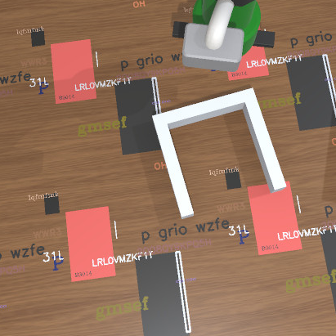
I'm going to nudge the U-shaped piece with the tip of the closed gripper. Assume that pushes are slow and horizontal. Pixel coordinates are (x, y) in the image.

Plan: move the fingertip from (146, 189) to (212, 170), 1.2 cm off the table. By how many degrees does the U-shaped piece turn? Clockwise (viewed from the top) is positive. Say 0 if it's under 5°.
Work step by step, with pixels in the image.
In the image, it goes mostly right.
The center of mass is at (213, 141).
The push's line passes below the center of mass.
Pushing right, below the center of mass, turns it counterclockwise.
Answer: -19
